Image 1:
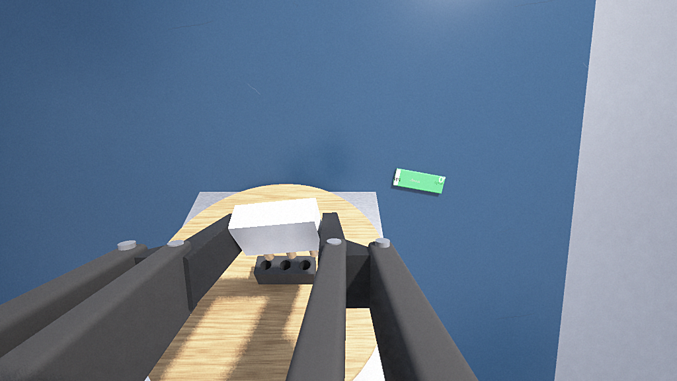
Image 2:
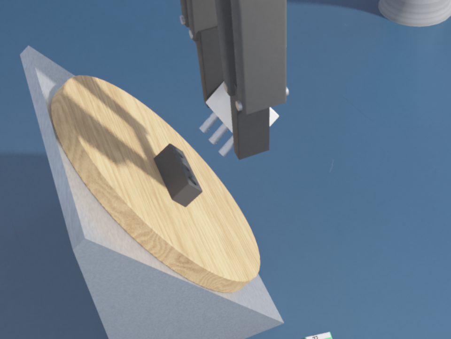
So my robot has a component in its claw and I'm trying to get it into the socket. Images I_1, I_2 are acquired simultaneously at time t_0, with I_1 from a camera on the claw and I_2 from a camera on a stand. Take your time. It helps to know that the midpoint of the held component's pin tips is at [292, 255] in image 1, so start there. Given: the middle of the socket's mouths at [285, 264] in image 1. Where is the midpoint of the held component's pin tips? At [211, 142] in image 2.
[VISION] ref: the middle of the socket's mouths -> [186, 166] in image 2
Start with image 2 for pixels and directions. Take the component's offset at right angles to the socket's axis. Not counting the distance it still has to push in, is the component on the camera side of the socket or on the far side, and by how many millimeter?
On the camera side, 10.7 mm.
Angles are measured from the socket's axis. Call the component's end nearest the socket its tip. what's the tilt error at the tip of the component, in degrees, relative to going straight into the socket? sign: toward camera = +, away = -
+5°
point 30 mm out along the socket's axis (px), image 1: [277, 235]
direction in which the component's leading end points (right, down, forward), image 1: [0.13, 0.69, 0.71]
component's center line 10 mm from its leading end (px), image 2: [223, 128]
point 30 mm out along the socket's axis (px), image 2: [223, 131]
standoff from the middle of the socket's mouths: 23.4 mm
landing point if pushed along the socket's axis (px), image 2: [182, 170]
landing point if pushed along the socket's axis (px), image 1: [296, 275]
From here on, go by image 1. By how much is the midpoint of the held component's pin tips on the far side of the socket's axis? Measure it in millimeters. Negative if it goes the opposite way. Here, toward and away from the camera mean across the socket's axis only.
-9.5
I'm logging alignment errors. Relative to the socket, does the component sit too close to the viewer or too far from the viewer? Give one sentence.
It sits too close to the viewer.
